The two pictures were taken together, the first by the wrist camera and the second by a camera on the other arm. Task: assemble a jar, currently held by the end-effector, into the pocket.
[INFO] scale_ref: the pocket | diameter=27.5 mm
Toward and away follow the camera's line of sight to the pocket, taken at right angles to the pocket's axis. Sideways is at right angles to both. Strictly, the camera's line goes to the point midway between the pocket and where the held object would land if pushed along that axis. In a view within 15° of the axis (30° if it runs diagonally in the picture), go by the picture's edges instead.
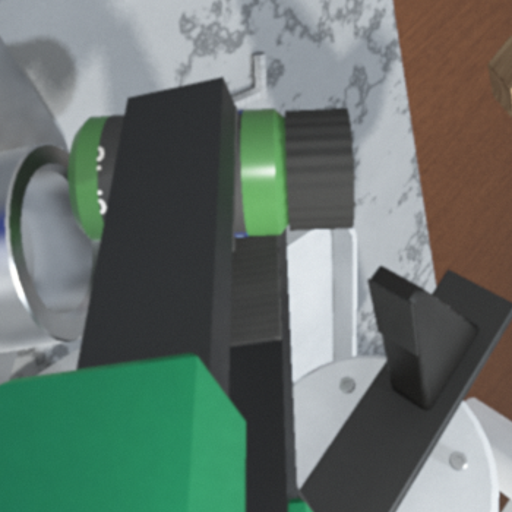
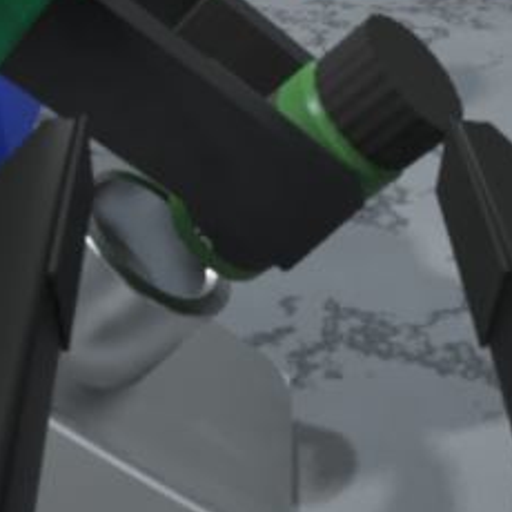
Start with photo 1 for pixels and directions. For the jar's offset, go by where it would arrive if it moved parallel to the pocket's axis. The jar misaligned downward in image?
No
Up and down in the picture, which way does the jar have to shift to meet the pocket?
Down
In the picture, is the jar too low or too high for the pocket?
It's too high in the picture.
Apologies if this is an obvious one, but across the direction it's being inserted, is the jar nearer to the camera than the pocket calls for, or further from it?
further
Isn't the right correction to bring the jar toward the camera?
Yes
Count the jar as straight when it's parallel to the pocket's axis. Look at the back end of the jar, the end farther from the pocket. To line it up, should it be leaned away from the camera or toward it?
Toward it
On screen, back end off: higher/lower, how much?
Lower, 9°
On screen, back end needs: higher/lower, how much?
Higher, 9°
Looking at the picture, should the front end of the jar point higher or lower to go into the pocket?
lower
